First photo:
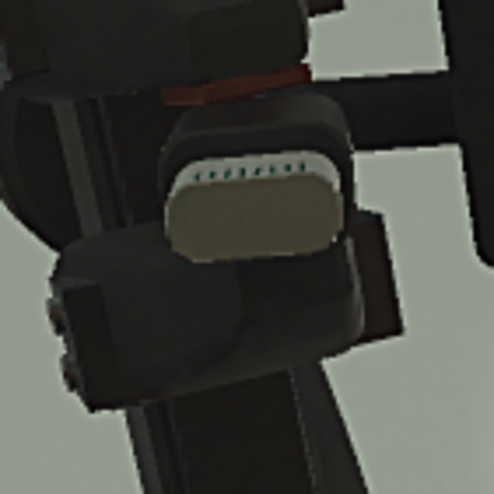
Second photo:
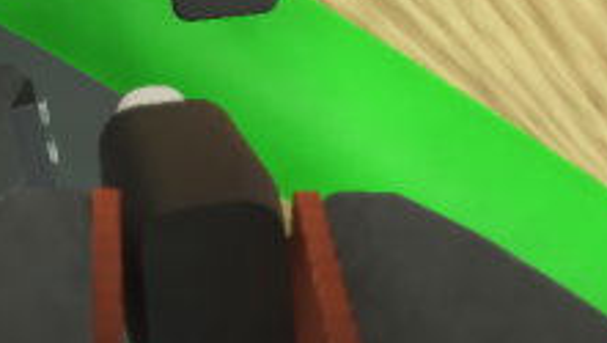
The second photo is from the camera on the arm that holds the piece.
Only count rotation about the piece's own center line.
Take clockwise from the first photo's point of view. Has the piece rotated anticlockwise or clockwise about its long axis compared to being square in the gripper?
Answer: Clockwise
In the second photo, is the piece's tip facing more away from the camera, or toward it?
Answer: Away
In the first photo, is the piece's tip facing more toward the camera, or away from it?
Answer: Toward
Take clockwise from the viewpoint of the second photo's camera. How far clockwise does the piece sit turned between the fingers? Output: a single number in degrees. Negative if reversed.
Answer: -6
